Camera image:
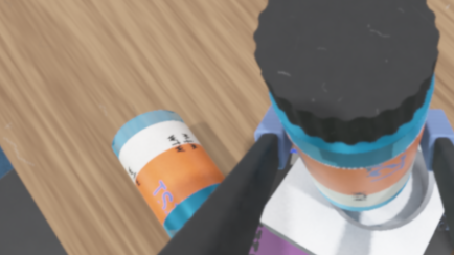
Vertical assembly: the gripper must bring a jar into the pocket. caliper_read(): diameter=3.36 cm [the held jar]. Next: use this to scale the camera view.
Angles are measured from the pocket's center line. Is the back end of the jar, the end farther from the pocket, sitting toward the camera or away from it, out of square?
Toward the camera

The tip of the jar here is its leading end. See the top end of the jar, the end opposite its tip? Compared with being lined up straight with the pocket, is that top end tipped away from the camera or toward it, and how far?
Toward the camera, 2 degrees.

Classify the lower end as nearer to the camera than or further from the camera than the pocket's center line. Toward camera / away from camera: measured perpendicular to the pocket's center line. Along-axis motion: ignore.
nearer

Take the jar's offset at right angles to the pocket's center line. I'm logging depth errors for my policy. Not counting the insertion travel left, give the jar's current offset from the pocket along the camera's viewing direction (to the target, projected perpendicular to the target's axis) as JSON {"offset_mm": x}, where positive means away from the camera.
{"offset_mm": -2}

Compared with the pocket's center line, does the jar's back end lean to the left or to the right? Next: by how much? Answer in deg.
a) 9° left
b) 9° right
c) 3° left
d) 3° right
c

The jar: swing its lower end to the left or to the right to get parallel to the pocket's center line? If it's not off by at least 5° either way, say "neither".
neither
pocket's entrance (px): (379, 174)
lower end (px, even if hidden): (361, 162)
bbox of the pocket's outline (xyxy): [328, 128, 429, 225]
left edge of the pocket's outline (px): (329, 168)
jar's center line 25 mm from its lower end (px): (358, 136)
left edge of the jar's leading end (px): (317, 157)
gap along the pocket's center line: 17 mm
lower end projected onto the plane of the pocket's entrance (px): (360, 176)
